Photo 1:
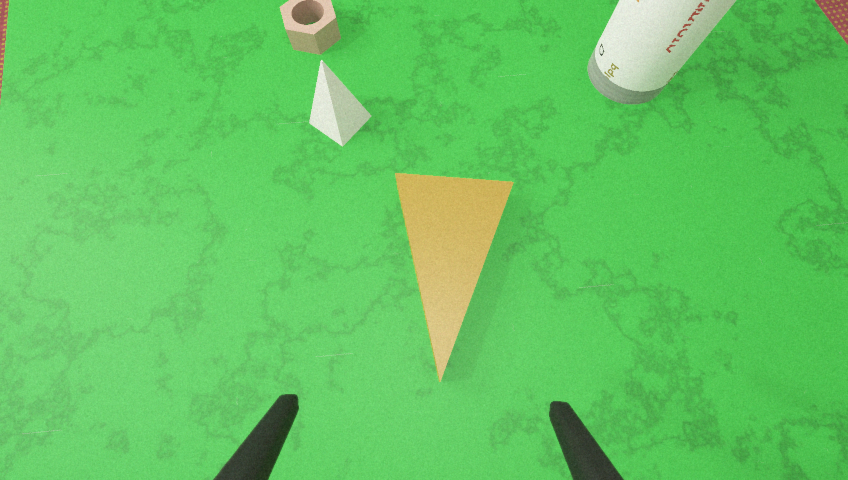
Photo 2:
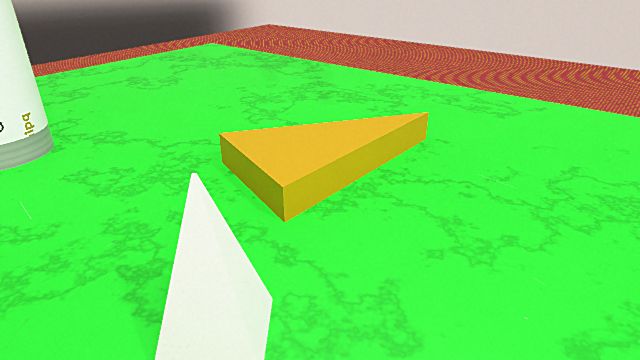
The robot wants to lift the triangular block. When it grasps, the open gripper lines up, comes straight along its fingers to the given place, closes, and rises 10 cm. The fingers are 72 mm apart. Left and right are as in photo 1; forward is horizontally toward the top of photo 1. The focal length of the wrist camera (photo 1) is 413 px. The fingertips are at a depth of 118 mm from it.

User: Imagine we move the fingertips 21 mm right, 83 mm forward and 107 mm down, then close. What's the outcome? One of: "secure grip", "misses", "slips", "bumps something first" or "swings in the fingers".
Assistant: misses

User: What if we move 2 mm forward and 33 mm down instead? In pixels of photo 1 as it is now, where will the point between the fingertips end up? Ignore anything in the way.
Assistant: (423, 396)

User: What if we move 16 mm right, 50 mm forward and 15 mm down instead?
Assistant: (468, 254)

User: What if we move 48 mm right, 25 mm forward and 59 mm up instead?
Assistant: (702, 267)
